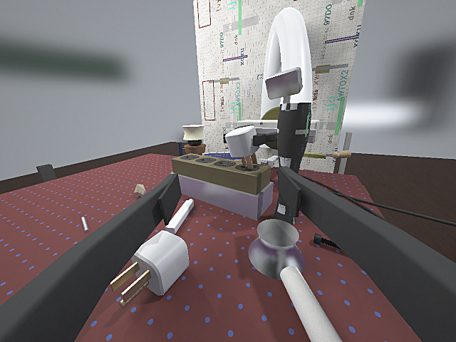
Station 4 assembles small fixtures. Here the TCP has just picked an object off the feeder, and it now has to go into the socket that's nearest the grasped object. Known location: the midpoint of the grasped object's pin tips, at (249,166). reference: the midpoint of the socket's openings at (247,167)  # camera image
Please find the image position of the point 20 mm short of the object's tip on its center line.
(245,151)
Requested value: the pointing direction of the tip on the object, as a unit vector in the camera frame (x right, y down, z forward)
[0.29, 0.89, 0.34]
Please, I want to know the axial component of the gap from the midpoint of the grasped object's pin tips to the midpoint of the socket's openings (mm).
2
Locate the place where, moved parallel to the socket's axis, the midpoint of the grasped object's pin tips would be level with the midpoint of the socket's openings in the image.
(249,167)
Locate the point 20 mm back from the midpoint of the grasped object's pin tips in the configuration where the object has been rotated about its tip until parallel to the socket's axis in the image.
(249,150)
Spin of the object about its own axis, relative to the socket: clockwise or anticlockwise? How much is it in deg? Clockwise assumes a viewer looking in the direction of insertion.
Hard to tell from this view: somewhere between 21° clockwise and 14° anticlockwise. A closer look or another angle would help.
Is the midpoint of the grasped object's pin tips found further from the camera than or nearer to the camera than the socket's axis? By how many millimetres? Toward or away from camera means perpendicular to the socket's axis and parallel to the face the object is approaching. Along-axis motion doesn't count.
Can't tell exactly from this view: probably between 12 mm nearer and 5 mm further. I'd look again from closer, or from another side.
